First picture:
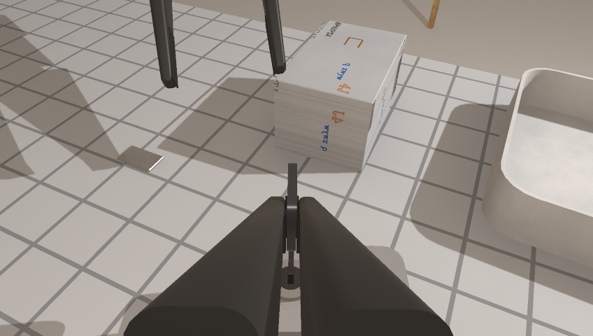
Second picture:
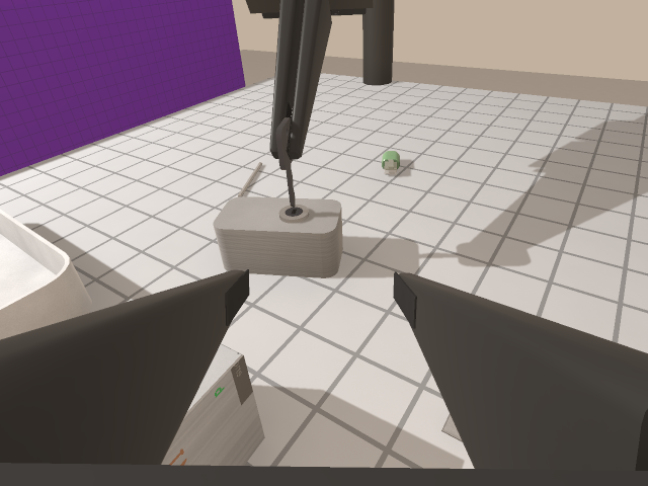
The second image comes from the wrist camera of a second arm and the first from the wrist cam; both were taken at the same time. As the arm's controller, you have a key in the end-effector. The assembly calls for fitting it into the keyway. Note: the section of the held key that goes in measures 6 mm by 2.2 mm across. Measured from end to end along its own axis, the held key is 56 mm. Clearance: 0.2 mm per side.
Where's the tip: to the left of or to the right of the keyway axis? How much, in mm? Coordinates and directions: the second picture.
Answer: 0.0 mm
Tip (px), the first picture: (290, 272)
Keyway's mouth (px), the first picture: (290, 277)
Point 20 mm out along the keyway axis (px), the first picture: (290, 250)
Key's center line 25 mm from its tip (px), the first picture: (291, 237)
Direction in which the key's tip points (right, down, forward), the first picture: [-0.02, 0.73, 0.68]
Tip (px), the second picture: (293, 206)
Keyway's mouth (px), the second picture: (293, 211)
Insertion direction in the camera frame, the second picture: [0.05, 0.82, 0.58]
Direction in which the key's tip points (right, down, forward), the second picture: [0.06, 0.82, 0.58]
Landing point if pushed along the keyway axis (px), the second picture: (293, 211)
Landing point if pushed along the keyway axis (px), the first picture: (290, 277)
